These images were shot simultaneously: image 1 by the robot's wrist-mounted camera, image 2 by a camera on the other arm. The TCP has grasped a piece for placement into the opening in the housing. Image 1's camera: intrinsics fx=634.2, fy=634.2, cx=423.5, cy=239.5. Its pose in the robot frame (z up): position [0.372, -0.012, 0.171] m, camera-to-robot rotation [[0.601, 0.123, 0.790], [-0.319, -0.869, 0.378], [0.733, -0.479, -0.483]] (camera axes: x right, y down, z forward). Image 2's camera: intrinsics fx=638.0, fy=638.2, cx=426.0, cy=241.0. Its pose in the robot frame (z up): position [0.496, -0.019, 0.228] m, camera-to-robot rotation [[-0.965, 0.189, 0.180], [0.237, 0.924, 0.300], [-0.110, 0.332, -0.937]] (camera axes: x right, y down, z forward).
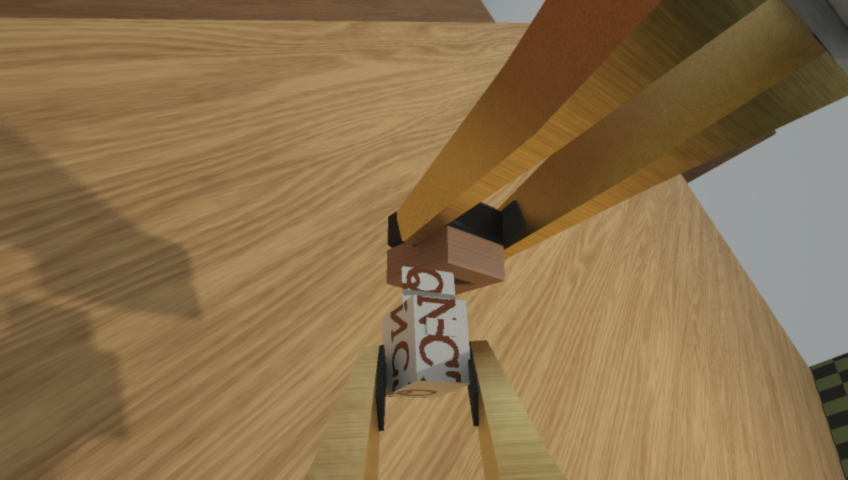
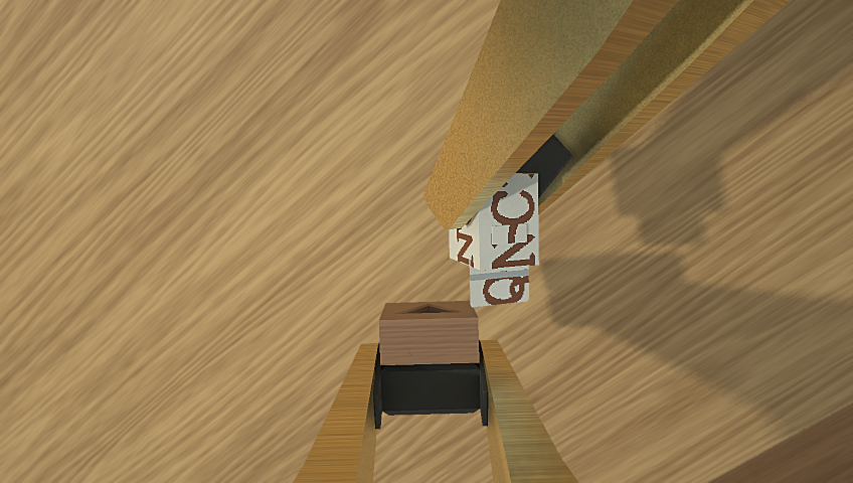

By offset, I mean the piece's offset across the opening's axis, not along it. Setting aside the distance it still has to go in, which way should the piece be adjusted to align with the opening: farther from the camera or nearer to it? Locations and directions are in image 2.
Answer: Farther
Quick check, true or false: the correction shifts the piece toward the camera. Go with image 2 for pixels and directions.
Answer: False
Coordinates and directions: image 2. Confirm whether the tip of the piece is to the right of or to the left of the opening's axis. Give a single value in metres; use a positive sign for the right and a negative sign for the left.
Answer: 0.0166
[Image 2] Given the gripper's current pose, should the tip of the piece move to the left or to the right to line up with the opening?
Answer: left
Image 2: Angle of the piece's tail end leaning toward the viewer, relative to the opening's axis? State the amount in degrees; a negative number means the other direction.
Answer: 4
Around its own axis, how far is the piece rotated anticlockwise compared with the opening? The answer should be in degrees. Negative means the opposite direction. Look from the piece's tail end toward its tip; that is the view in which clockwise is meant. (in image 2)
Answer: 17
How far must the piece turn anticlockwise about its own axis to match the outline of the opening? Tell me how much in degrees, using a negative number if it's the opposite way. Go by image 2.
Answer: -17
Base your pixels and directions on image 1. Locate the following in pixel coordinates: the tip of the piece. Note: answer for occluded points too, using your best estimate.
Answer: [420, 274]
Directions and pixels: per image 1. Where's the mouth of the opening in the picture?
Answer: [445, 282]
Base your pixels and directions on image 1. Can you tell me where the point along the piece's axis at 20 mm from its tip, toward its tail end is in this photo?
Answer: [424, 345]
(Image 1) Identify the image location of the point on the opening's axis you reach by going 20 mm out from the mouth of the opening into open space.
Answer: [445, 348]
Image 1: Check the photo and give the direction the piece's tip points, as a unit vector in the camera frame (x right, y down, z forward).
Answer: [-0.05, -0.91, 0.40]
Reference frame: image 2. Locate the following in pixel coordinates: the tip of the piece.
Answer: [492, 300]
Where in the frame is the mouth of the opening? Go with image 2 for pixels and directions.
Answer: [428, 309]
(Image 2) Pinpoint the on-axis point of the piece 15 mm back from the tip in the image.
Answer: [491, 241]
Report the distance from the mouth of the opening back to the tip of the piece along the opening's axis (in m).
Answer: 0.0030
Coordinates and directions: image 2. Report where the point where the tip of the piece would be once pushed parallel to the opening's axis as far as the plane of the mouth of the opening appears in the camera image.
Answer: [493, 312]
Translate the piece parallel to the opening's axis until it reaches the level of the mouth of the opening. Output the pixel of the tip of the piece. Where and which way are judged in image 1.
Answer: [421, 264]
